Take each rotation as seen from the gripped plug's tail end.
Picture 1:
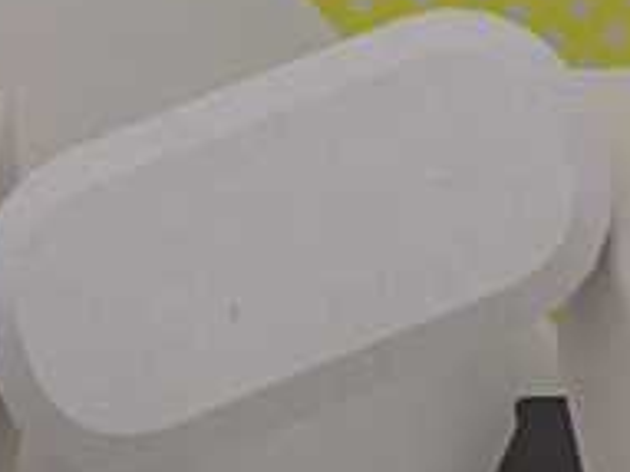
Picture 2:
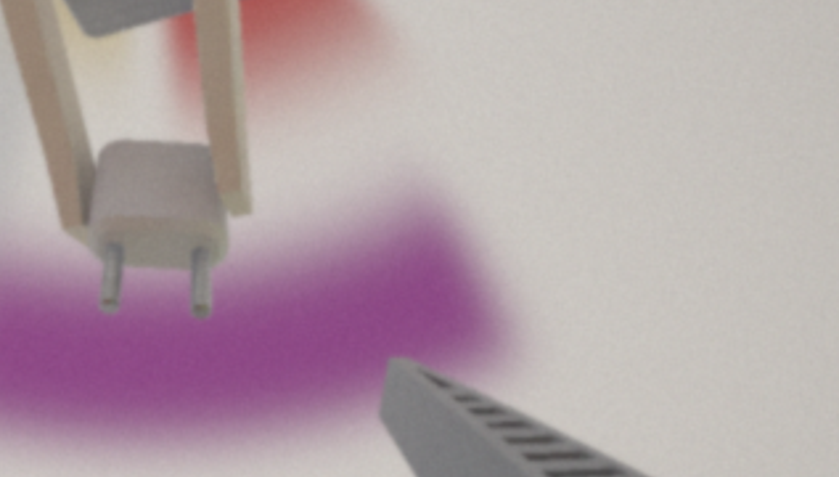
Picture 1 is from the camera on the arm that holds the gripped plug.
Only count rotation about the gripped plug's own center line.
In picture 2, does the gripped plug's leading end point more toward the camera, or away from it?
toward
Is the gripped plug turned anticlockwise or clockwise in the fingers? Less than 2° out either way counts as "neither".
anticlockwise
